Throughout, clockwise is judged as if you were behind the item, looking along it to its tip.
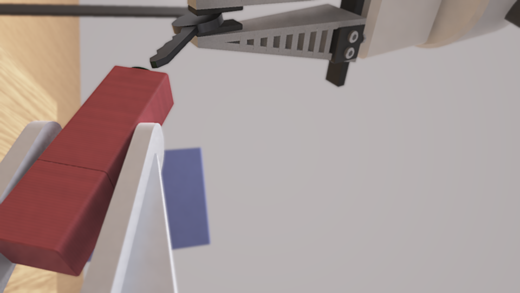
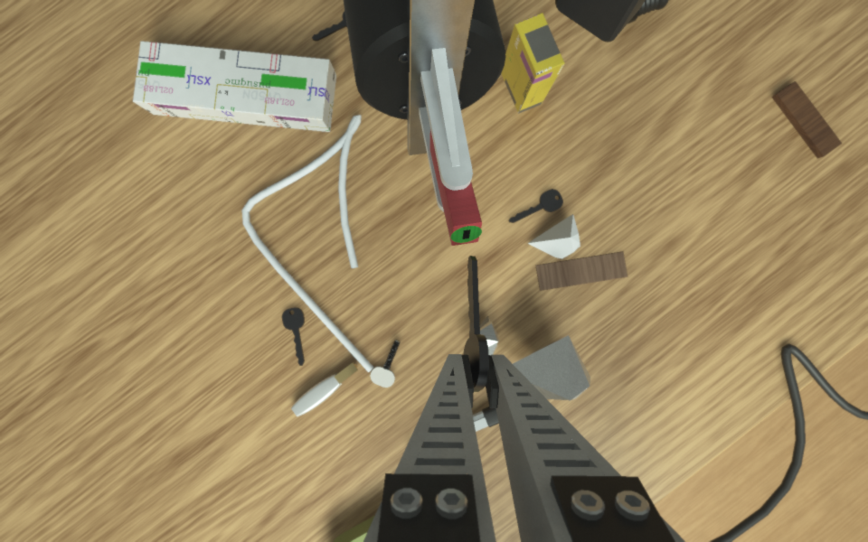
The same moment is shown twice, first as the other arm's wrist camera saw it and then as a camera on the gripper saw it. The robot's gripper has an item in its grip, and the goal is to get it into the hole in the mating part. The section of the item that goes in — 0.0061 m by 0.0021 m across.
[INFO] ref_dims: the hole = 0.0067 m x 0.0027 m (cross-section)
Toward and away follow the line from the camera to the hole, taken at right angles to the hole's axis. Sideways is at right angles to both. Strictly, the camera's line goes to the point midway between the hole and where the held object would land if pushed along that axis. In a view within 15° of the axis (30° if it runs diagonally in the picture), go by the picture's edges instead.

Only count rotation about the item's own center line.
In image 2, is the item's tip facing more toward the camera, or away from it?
Away

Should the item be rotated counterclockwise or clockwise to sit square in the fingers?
Counterclockwise

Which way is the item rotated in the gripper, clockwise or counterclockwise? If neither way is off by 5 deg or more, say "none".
Clockwise
